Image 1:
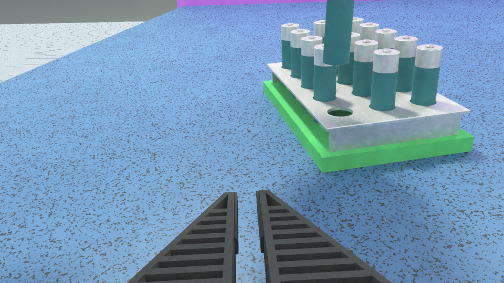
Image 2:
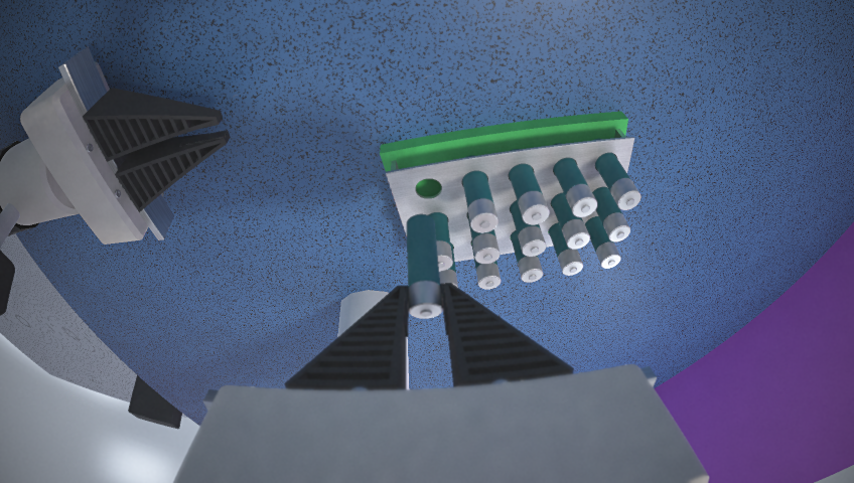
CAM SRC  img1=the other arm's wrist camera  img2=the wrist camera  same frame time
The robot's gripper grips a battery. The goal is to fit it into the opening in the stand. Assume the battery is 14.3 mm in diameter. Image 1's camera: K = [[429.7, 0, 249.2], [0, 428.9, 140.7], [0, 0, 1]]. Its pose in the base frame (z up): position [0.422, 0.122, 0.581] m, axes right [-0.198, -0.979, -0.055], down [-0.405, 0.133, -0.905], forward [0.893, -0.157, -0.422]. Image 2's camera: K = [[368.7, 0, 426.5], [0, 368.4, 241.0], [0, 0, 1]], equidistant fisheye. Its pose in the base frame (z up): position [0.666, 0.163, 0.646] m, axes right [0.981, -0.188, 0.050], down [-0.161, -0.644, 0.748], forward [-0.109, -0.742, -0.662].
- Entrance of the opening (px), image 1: [340, 111]
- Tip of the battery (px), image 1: [335, 62]
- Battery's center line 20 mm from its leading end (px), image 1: [338, 26]
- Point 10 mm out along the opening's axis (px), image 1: [340, 96]
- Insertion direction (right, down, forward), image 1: [0.06, 0.90, 0.42]
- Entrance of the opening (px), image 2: [428, 188]
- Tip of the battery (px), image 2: [420, 223]
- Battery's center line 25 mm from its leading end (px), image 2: [422, 263]
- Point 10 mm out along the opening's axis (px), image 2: [429, 200]
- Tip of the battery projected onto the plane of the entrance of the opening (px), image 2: [418, 182]
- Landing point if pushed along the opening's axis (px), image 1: [334, 115]
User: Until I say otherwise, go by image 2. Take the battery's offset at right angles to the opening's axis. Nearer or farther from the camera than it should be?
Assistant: nearer
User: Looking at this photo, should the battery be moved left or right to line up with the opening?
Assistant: It should be moved right.
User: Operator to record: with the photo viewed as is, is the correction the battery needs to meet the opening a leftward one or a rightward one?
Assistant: Rightward
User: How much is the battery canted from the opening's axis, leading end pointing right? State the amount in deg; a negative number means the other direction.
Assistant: 0
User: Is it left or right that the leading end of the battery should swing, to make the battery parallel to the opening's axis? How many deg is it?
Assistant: 0°
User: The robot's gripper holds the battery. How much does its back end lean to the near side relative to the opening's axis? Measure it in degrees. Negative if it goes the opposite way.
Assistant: -3
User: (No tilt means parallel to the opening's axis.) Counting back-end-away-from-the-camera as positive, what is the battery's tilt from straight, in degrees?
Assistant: 3 degrees
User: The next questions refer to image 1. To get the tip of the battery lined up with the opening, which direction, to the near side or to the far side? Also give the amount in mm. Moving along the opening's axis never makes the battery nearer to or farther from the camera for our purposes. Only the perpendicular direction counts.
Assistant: 7 mm to the far side
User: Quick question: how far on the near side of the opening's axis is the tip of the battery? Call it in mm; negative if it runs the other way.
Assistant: 7
